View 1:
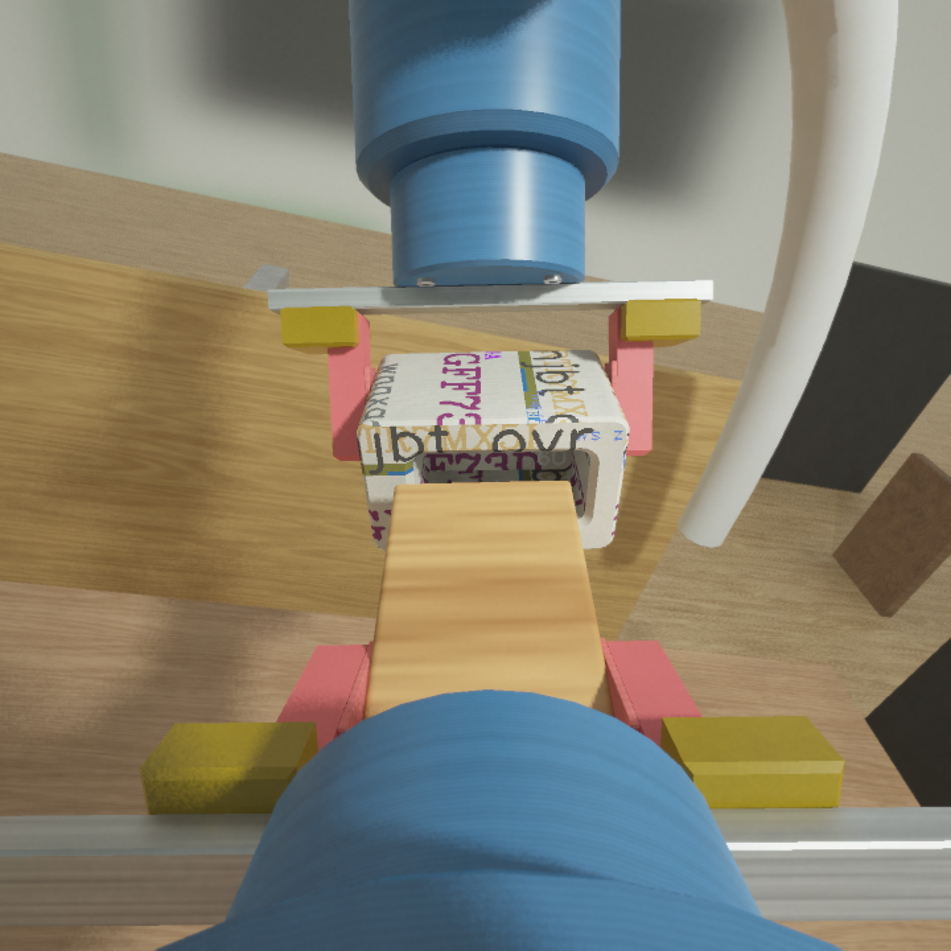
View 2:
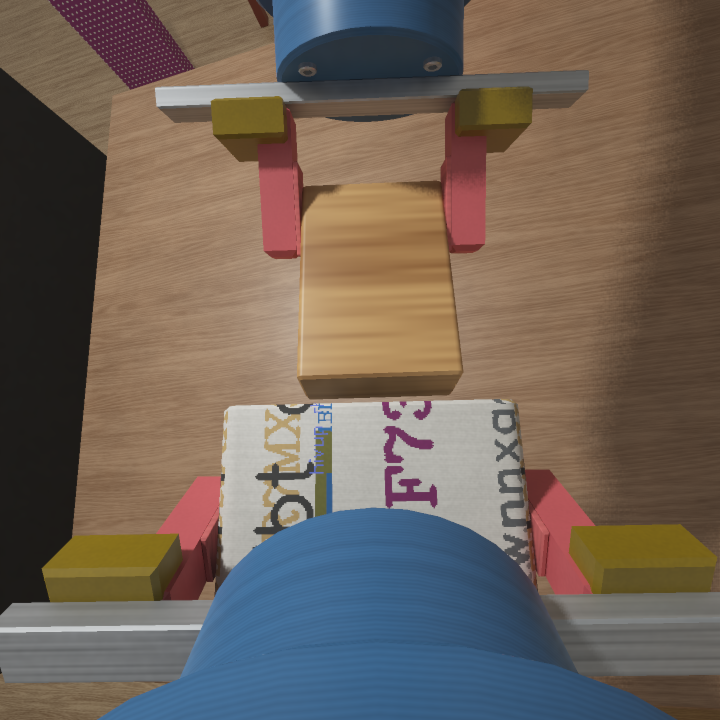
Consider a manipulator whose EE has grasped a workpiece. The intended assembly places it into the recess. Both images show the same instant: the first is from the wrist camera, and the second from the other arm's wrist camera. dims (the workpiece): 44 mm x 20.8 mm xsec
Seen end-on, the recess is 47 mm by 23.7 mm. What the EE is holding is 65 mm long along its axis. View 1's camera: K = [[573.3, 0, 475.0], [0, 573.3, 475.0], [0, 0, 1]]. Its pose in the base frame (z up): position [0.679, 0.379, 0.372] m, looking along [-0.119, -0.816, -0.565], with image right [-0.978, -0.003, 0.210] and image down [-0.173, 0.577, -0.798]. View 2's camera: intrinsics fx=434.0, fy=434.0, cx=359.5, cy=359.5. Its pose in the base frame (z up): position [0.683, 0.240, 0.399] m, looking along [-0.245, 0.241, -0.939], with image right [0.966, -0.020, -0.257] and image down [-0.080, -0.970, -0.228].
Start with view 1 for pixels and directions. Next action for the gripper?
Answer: Tilt the workpiece's back end 7 degrees toward the camera, pivoting on its leading end. Shift the workpiece 5 mm right. Then push it straight in.
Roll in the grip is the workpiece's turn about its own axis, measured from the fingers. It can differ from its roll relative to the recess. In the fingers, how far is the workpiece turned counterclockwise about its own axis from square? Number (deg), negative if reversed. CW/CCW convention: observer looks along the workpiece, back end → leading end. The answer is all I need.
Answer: 0
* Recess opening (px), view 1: (501, 492)
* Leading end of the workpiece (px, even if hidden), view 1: (482, 509)
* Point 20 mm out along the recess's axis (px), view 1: (504, 542)
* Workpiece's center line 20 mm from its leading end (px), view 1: (484, 570)
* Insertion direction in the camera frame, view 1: [0.00, -0.57, 0.82]
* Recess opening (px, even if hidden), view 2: (361, 413)
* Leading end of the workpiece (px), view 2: (379, 388)
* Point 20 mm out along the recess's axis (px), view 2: (360, 344)
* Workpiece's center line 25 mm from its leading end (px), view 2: (376, 309)
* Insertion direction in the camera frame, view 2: [0.02, 0.97, -0.24]
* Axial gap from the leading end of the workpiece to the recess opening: 7 mm
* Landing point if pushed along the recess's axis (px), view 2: (380, 412)
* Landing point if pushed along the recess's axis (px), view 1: (482, 493)
